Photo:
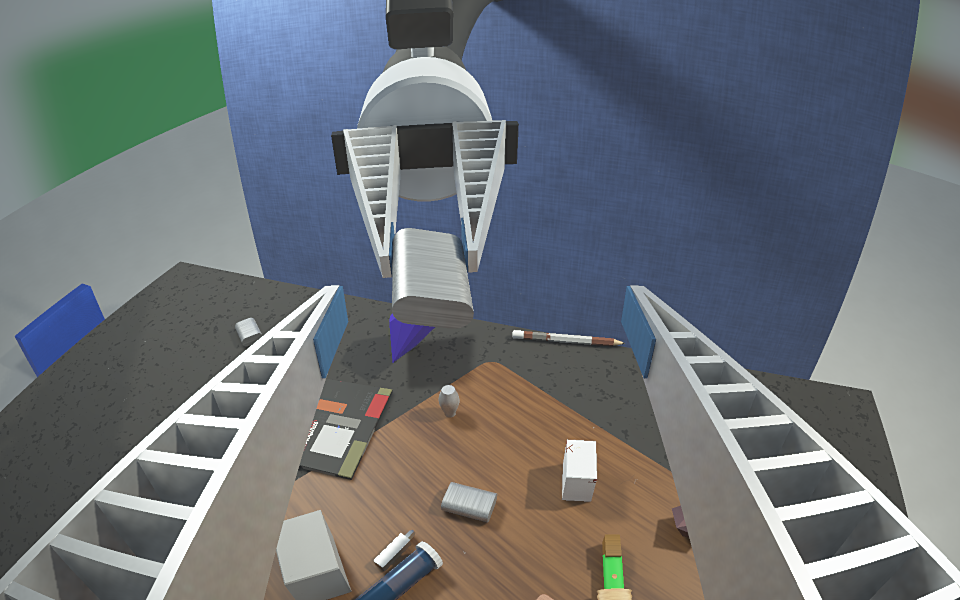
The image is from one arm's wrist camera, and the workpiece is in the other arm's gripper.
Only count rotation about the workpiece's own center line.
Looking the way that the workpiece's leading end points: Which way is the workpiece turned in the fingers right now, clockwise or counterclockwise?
Counterclockwise

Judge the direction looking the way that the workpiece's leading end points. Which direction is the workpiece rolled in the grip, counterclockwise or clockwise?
Counterclockwise

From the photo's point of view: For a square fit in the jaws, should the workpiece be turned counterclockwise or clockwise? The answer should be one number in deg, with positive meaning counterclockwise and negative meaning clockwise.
+15.1
